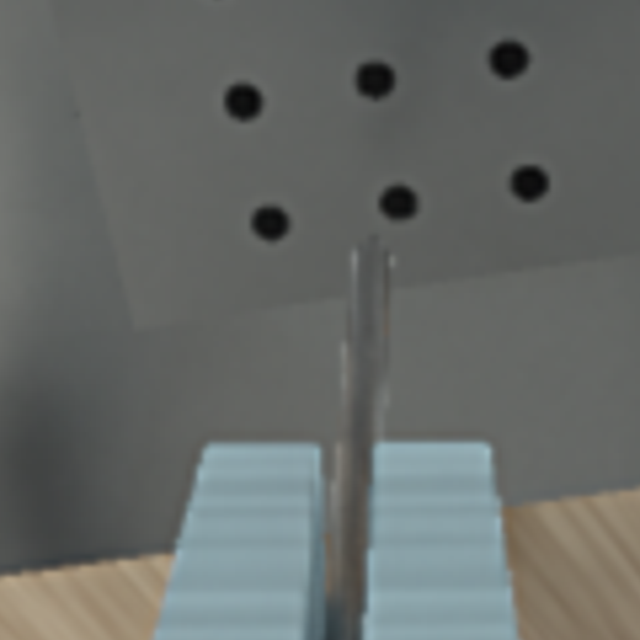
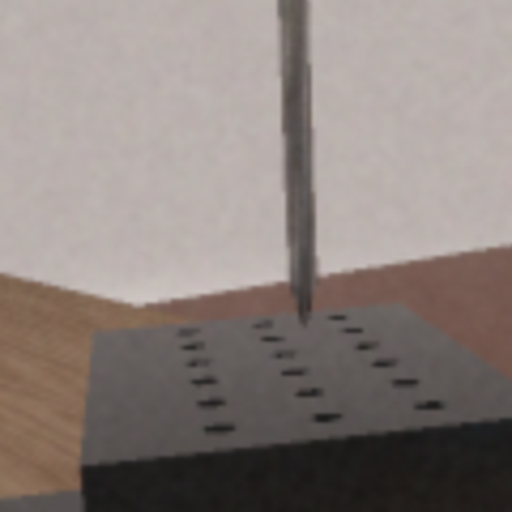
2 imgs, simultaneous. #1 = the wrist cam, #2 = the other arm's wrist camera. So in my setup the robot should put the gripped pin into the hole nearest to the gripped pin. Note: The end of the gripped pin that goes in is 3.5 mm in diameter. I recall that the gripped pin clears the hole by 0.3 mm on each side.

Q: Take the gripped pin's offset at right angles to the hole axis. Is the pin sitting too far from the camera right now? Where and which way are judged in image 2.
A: Yes
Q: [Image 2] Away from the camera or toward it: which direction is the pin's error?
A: Away from the camera.
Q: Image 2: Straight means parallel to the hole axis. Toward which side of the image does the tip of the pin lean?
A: Left
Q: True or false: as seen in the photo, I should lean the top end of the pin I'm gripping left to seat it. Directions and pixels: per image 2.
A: True
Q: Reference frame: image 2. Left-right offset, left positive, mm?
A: 2 mm
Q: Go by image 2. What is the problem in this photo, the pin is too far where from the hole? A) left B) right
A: A
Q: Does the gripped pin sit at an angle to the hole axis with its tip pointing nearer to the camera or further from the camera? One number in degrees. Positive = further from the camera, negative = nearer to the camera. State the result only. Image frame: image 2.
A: -0.1
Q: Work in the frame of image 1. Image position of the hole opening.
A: [399, 203]
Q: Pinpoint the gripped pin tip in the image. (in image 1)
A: [372, 236]
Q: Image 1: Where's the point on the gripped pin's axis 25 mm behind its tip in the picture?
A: [365, 359]
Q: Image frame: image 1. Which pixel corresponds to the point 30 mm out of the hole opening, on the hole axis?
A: [383, 340]
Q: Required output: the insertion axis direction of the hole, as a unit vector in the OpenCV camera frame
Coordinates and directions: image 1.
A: [-0.01, -0.52, 0.86]
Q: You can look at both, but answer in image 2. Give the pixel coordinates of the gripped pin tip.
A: [304, 326]
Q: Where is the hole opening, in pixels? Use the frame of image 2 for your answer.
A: [326, 417]
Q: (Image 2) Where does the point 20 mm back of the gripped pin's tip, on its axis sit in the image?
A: [298, 157]
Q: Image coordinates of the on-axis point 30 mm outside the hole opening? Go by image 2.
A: [309, 165]
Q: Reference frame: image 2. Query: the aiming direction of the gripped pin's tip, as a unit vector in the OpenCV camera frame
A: [0.03, 0.99, 0.16]
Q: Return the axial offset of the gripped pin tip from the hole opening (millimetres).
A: 11
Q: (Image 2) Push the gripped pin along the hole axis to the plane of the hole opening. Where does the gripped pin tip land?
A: [310, 415]
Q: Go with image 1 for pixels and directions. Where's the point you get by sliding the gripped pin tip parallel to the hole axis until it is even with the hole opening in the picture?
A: [379, 191]
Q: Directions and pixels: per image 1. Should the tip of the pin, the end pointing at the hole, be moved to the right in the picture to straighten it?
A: Yes
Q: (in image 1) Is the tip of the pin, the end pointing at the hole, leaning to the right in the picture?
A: No
